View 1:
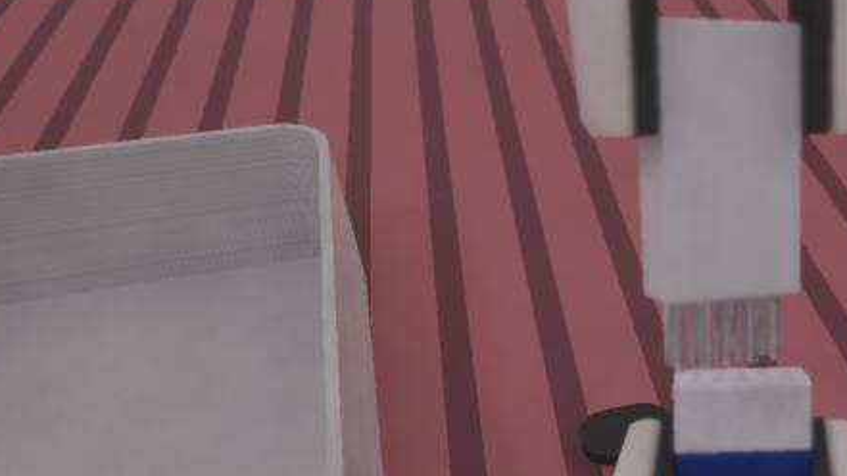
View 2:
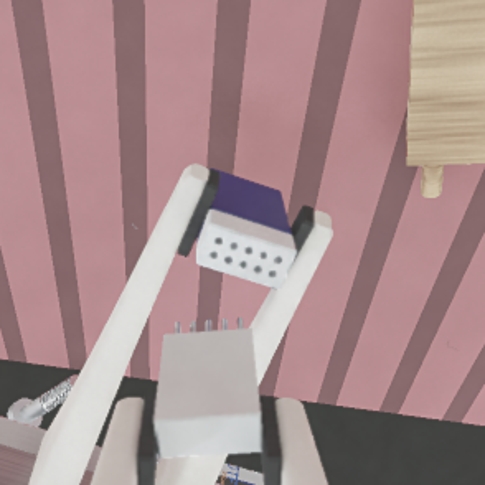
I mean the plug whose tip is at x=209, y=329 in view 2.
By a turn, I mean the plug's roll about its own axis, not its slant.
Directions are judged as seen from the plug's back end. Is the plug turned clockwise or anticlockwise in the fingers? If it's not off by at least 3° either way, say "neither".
Anticlockwise
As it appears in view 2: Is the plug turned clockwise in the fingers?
No
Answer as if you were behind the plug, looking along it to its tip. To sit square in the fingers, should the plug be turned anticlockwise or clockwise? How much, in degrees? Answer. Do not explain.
Clockwise, 5°
